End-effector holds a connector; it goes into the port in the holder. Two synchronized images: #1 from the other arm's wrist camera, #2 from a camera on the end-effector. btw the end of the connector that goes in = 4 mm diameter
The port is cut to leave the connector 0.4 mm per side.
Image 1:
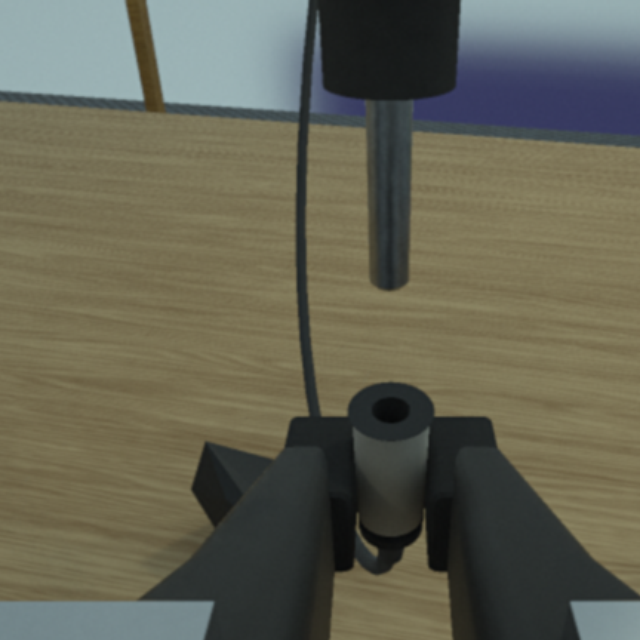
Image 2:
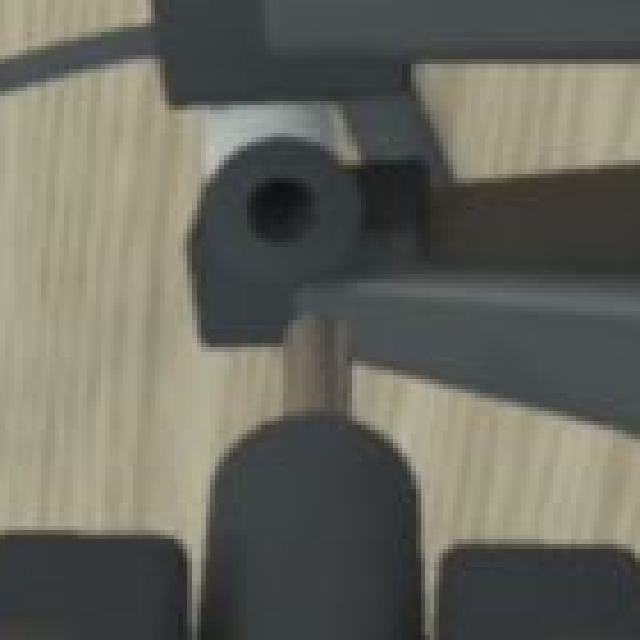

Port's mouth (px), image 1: x=391, y=410
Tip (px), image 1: x=389, y=284
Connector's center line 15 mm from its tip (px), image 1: x=389, y=123
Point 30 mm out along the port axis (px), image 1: x=391, y=159
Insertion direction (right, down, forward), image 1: [0.00, 0.70, 0.71]
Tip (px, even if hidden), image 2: x=318, y=338
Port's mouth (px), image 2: x=281, y=211
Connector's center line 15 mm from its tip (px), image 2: x=315, y=473
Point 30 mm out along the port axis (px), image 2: x=316, y=441
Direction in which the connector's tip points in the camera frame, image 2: [0.01, -0.58, 0.82]
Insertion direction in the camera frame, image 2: [-0.08, -0.57, 0.82]
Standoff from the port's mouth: 18.0 mm
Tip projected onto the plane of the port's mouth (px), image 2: x=297, y=212
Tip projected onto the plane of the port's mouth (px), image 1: x=389, y=416
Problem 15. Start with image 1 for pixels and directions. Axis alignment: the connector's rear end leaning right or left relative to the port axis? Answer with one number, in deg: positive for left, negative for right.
0
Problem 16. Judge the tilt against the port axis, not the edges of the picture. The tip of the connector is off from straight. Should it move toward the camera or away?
away
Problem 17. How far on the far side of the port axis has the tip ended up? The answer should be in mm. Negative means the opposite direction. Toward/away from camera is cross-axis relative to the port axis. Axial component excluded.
-1.0
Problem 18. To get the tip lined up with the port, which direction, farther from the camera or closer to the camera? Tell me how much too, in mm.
1.0 mm farther
